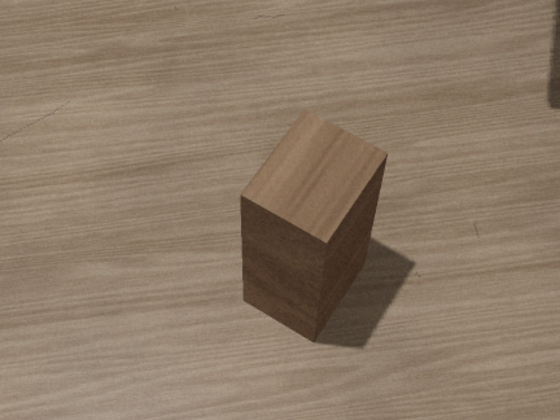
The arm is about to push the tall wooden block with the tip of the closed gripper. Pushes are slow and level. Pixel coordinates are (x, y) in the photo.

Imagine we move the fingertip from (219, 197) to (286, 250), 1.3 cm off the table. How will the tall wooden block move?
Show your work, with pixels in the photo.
In the photo, it goes mostly right.
The center of mass is at (309, 233). Projected to the push's height, it's at (306, 267).
The push's line passes through the center of mass.
Pushing right, through the center of mass, slides it with almost no turn.
Answer: It slides along with almost no turn.
